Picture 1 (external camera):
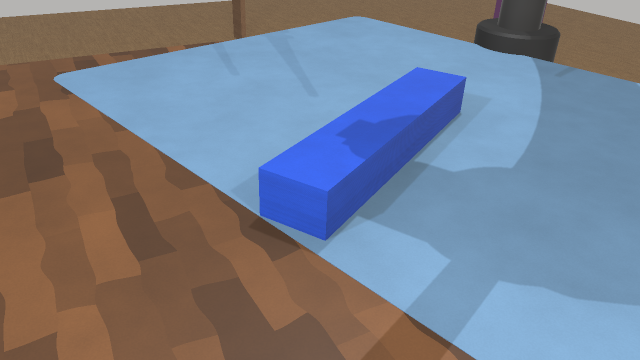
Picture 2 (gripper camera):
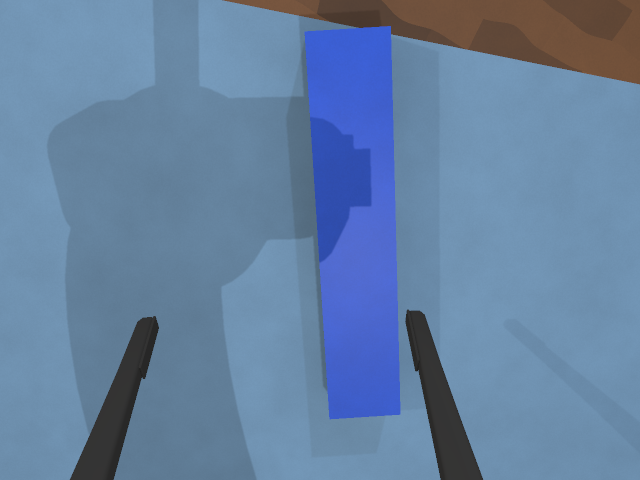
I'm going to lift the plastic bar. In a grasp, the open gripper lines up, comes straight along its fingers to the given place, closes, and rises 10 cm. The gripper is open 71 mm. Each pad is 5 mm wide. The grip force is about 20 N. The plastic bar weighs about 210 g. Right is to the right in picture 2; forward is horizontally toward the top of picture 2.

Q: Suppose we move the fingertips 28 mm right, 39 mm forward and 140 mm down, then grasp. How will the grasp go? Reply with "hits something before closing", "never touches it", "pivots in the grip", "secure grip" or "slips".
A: secure grip

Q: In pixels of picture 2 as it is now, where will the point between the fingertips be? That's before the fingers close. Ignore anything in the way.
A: (346, 143)
